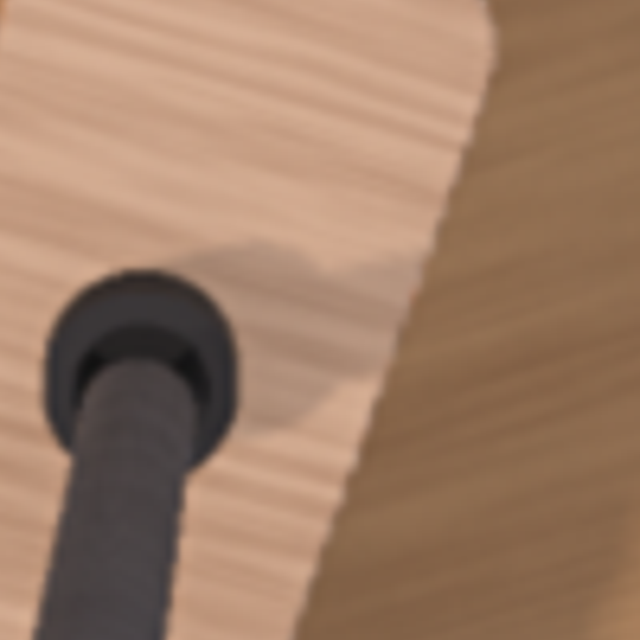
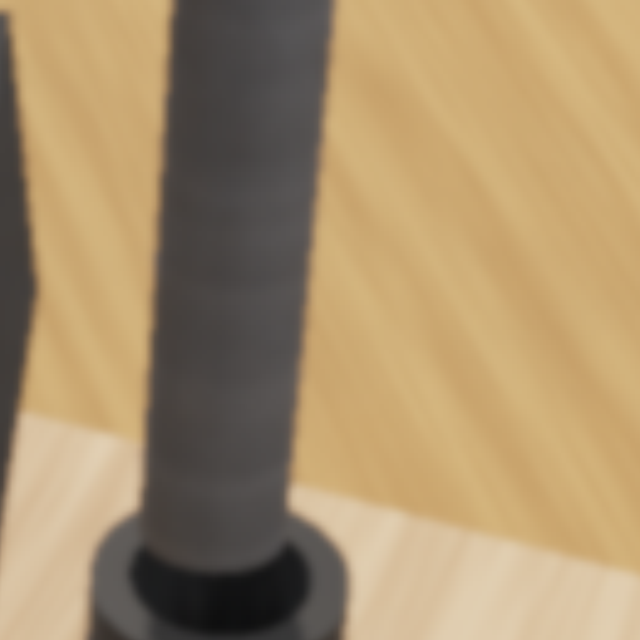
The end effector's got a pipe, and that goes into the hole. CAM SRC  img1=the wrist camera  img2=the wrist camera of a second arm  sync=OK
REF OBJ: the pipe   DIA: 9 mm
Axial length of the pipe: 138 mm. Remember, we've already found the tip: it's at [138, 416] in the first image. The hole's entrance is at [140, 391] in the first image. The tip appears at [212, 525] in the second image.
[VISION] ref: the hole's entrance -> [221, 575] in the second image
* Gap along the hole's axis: 3.7 mm
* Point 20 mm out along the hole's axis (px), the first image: [139, 480]
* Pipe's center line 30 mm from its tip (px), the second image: [246, 88]
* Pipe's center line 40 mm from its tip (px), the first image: [104, 613]
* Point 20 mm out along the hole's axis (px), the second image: [243, 308]
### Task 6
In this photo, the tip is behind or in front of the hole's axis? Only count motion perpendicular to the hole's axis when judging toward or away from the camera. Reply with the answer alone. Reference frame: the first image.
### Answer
Behind
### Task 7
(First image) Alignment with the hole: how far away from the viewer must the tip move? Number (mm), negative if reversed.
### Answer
-0.7
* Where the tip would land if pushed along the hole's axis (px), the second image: [208, 573]
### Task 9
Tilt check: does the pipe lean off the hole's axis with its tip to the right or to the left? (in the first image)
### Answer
Right
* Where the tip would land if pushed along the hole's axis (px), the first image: [138, 401]
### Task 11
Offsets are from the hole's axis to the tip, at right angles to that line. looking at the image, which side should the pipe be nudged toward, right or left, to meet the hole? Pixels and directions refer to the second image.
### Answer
right
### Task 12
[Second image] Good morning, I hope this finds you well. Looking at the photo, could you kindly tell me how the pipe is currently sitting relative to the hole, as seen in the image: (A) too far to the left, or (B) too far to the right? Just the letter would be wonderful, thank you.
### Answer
A
